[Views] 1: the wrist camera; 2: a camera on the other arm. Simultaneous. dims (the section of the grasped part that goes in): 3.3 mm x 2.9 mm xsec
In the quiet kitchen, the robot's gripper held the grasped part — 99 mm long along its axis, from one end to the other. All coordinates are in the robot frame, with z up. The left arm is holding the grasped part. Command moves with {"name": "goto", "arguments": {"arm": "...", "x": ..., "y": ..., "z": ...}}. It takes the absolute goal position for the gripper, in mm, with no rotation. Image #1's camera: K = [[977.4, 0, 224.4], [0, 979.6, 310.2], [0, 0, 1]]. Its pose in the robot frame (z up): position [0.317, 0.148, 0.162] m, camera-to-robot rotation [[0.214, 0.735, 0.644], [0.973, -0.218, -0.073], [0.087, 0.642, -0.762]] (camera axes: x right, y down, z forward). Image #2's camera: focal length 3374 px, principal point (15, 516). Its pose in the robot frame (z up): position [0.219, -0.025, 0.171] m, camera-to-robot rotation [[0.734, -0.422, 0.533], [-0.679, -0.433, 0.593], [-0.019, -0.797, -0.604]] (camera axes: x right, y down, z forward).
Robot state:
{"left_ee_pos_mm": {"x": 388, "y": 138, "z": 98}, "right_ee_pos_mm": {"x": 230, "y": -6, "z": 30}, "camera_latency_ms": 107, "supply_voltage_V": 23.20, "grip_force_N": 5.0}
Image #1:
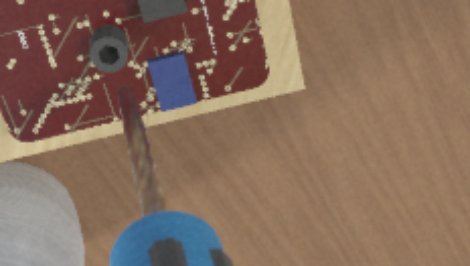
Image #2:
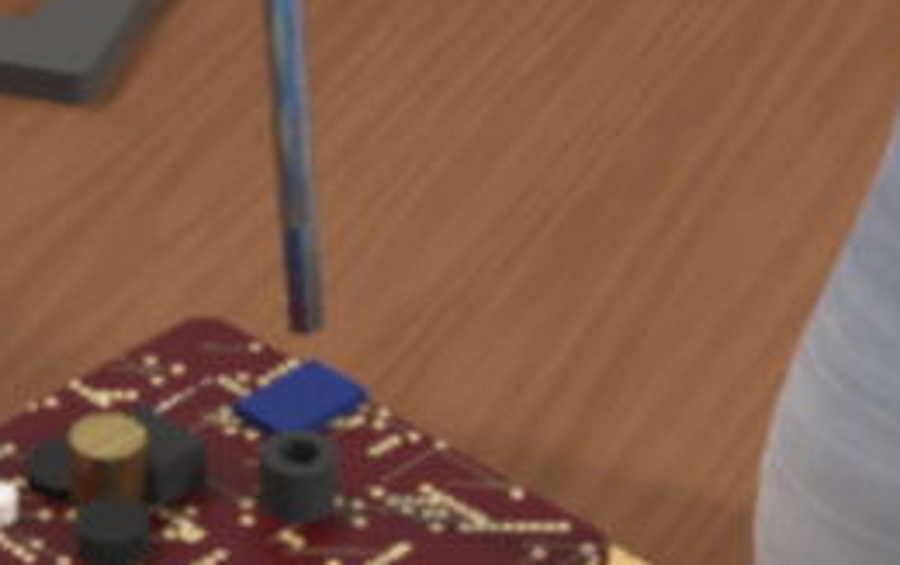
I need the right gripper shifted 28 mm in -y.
{"name": "goto", "arguments": {"arm": "right", "x": 230, "y": -34, "z": 30}}
